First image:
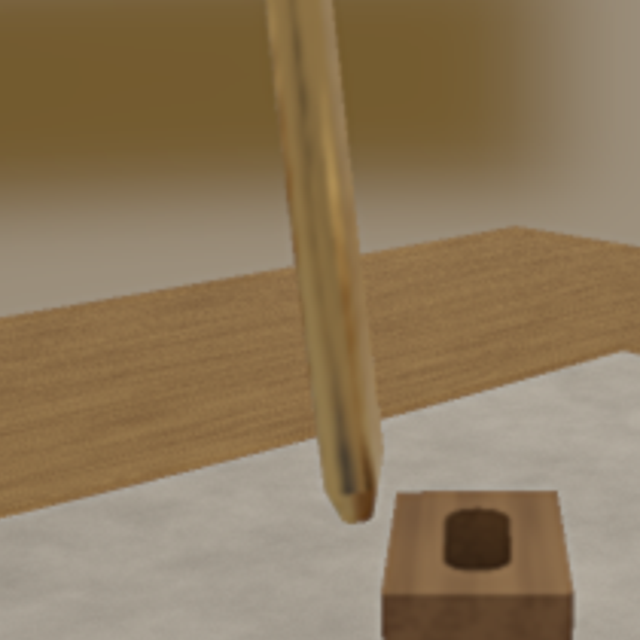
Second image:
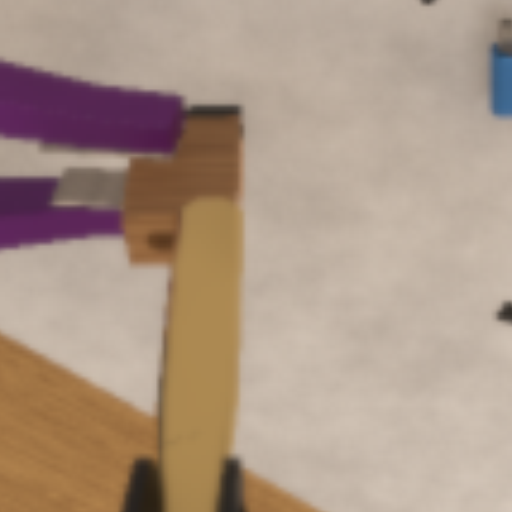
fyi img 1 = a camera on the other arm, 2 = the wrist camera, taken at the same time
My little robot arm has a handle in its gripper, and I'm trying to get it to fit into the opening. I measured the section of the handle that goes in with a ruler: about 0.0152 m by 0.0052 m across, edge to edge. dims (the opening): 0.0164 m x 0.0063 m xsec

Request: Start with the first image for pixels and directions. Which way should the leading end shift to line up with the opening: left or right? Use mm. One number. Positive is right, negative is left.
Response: 11.1
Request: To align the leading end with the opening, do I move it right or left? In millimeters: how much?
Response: 11.1 mm right
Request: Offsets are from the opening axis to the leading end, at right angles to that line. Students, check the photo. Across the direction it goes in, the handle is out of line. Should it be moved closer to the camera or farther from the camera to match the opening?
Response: Closer
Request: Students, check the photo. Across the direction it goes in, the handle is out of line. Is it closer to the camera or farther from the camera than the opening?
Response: Farther
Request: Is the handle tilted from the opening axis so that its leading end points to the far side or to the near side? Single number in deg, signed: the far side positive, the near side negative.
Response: -1
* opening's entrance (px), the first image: [477, 538]
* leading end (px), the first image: [359, 507]
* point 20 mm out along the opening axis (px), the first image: [475, 329]
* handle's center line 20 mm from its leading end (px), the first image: [334, 309]
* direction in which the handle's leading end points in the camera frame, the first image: [0.11, 0.99, 0.10]
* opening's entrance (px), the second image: [181, 240]
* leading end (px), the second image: [210, 204]
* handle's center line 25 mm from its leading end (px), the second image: [205, 278]
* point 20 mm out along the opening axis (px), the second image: [176, 304]
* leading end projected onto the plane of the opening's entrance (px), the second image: [210, 203]
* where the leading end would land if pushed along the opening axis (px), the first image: [359, 510]
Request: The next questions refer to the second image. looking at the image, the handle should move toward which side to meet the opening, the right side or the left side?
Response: the left side
